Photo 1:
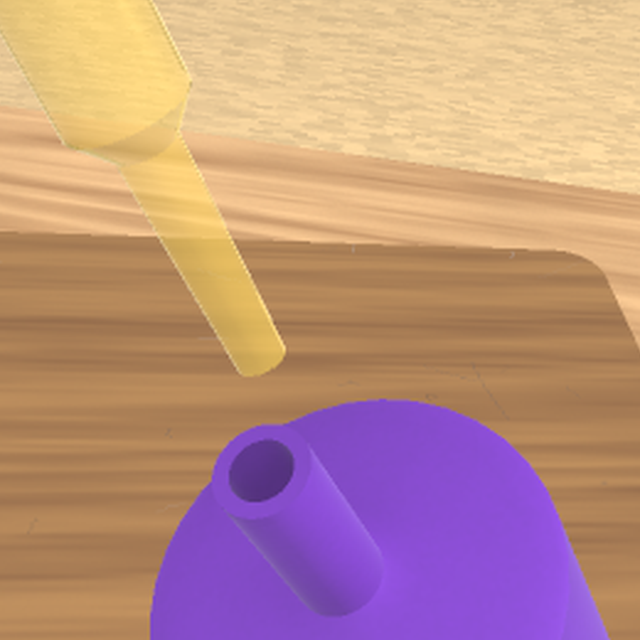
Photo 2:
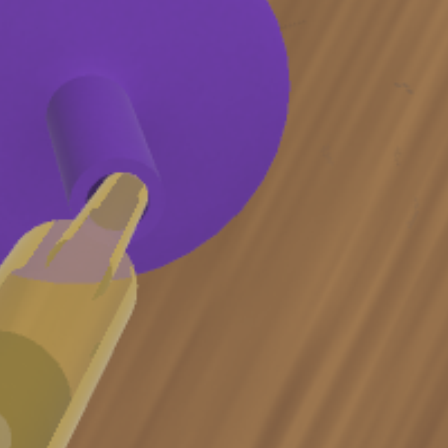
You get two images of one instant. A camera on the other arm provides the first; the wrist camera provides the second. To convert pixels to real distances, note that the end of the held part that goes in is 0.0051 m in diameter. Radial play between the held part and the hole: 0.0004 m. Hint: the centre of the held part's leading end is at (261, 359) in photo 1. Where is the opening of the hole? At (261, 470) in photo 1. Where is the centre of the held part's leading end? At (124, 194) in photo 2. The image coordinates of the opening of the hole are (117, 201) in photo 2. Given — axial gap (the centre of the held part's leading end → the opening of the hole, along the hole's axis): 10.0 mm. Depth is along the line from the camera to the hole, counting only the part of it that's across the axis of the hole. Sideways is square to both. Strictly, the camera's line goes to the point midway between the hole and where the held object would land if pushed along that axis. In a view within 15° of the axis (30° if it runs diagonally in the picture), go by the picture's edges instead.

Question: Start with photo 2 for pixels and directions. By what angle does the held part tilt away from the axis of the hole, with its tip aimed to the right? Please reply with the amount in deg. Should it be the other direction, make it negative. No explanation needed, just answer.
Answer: +15

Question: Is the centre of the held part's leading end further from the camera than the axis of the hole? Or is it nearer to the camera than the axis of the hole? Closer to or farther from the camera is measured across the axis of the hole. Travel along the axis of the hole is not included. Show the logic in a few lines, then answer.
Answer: Photo 2: tip at (124, 194), hole at (117, 201)
Photo 1: tip at (261, 359), hole at (261, 470)
Let g be the gap along the axis, d the offset away from photo 2's camera, and s the offset to the right in photo 2
s ≈ 0.7 mm
In photo 2 it looks -0.4 mm out along the axis: 0.44 g + 0.9 d = -0.4
In photo 1 it looks 6.9 mm out along the axis: 0.58 g - 0.31 d - 0.75 s = 6.9
Solving: g = 10.0 mm, d = -5.3 mm
=> nearer

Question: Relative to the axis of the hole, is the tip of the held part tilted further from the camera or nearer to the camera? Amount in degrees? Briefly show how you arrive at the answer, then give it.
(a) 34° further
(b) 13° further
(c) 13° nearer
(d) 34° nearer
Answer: Tip at (124, 194)
30 mm back along its center line: (51, 316)
If it were straight, that would be at (184, 372)
The difference has a component of 80.6 px nearer to the camera
At about 12.38 px/mm, that's 80.6 / 12.38 = 6.5 mm
Its back end leans asin(6.5 / 30) = 13° that way, so its tip points further from the camera
=> b
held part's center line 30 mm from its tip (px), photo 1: (77, 18)
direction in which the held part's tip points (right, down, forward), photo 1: [0.37, 0.77, 0.53]
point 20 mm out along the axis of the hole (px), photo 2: (151, 305)
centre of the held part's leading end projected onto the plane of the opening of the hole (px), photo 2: (108, 148)
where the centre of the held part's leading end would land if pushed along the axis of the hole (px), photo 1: (303, 421)

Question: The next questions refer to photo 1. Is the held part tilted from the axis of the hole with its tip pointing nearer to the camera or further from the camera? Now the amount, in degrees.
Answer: nearer, 19°

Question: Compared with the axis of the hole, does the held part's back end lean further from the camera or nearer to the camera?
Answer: further

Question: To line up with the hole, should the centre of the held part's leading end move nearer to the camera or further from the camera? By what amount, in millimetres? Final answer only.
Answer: nearer, 1.5 mm
